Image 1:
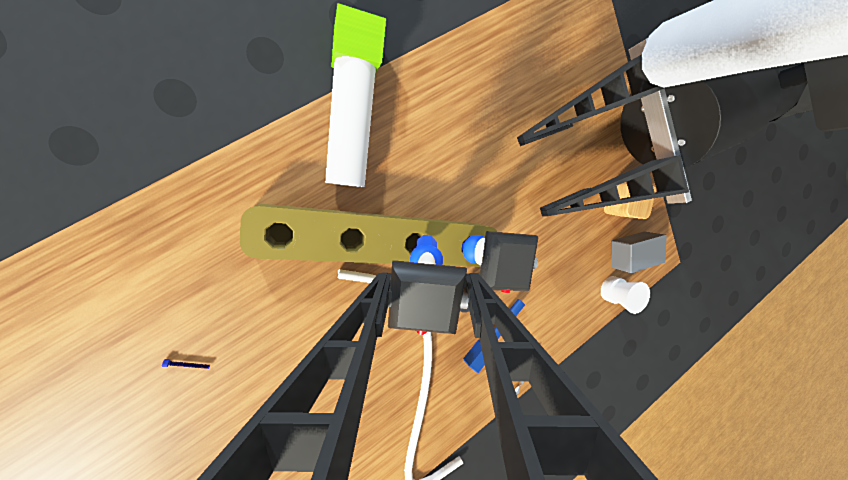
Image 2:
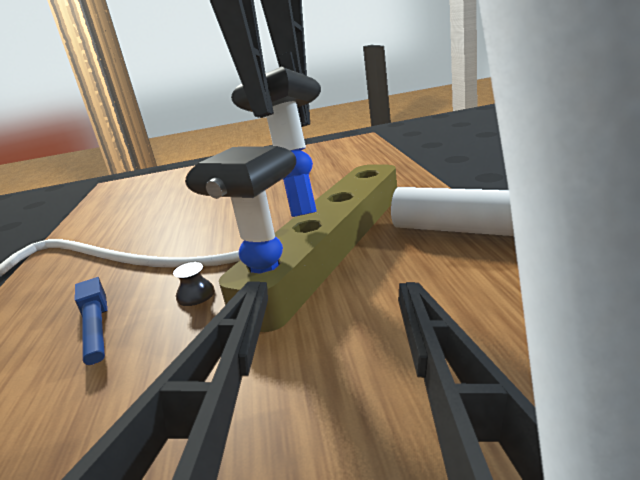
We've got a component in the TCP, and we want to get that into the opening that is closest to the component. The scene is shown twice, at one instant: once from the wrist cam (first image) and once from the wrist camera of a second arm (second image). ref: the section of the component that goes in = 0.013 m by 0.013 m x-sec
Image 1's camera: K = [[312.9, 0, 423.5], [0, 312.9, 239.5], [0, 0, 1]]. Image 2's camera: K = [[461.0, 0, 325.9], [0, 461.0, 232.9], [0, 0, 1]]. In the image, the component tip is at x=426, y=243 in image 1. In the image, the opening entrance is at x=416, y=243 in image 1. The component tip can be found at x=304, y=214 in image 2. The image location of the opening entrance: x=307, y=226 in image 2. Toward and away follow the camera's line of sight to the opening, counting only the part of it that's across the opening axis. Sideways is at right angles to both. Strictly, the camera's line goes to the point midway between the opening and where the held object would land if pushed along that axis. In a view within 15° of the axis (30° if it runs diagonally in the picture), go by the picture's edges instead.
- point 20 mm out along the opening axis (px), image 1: x=426, y=249
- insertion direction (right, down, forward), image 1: [-0.33, -0.17, 0.93]
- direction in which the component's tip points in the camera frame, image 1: [0.01, -0.38, 0.92]
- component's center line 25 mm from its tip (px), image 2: x=294, y=168
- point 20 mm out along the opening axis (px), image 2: x=301, y=192
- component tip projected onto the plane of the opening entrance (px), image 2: x=306, y=229
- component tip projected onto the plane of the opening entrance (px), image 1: x=422, y=241

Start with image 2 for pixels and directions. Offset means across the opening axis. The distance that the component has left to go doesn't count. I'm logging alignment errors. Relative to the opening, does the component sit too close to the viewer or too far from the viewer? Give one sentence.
It sits too close to the viewer.

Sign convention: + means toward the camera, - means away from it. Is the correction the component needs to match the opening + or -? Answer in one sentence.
The correction is -.

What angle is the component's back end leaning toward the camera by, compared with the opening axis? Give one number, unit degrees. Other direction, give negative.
-23.2

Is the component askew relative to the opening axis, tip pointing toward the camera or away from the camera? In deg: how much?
23.2° toward

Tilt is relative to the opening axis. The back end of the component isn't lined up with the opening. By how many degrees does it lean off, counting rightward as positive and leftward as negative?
-2.3°

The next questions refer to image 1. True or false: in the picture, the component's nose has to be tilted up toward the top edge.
False

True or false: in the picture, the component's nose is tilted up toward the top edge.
True
